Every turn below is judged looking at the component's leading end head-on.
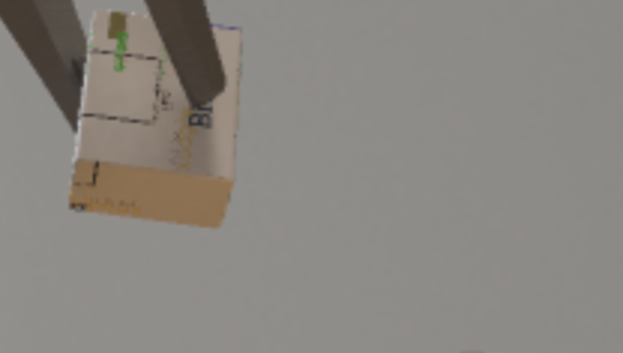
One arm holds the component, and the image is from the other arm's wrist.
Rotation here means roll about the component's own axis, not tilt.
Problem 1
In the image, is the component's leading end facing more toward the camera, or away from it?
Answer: toward
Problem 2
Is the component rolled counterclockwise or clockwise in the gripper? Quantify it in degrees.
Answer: counterclockwise, 27 deg
